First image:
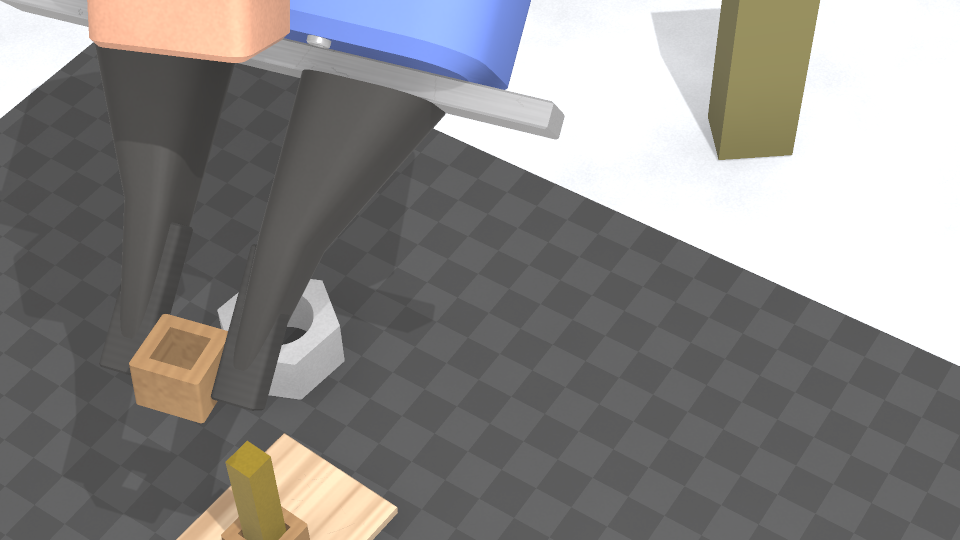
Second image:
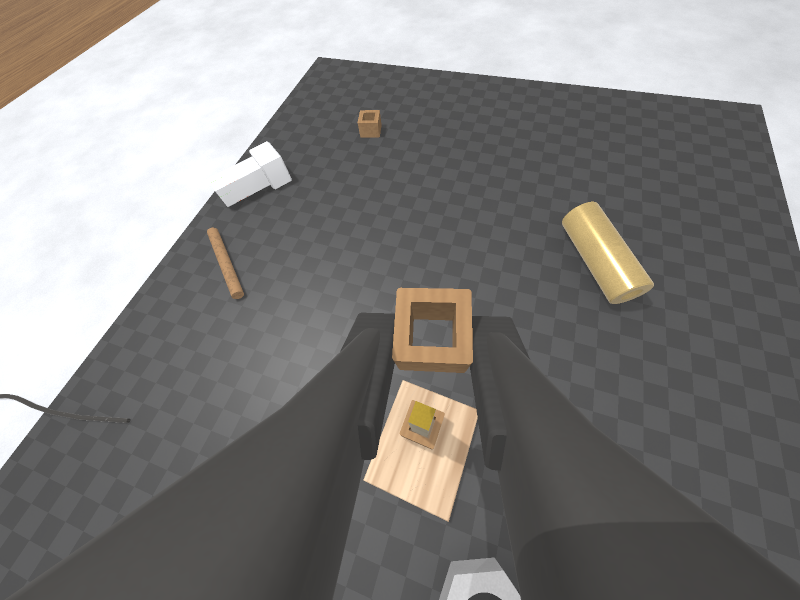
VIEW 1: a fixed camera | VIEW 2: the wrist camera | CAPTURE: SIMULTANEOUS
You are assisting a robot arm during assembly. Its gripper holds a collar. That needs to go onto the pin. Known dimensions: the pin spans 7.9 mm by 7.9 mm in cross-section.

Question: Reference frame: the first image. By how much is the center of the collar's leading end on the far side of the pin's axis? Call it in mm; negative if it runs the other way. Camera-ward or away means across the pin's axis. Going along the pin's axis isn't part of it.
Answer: -9.6
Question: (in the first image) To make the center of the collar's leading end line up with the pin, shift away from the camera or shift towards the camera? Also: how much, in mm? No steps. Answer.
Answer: away, 9.6 mm
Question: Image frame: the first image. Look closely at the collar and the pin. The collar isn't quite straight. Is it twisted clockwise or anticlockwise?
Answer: anticlockwise
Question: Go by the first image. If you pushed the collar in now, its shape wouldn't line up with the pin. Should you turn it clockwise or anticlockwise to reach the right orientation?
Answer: Turn it clockwise.
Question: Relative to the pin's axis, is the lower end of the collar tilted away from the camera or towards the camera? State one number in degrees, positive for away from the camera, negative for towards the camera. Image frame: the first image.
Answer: -3.8
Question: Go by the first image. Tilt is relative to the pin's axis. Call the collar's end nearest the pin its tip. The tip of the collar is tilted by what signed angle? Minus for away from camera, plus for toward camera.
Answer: +3.8°
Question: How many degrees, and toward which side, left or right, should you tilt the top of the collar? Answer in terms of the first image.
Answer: 4.0 degrees, left
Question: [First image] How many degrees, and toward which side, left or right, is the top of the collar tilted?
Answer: 4.0 degrees, right
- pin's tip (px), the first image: [248, 459]
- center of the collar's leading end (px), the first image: [186, 388]
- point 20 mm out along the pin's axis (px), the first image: [237, 411]
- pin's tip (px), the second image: [422, 415]
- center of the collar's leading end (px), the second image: [432, 338]
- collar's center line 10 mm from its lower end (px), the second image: [432, 327]
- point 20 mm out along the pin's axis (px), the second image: [421, 408]
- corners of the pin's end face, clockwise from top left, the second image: [415, 400], [436, 409], [428, 430], [407, 422]
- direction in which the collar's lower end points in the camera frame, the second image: [0.09, 0.36, 0.93]
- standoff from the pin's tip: 45.5 mm
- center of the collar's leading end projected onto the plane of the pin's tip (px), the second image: [429, 378]
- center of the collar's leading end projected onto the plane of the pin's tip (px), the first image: [216, 501]
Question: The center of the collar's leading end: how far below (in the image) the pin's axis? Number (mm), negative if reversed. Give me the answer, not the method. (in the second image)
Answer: -13.4
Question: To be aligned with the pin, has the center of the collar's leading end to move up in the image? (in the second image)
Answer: no
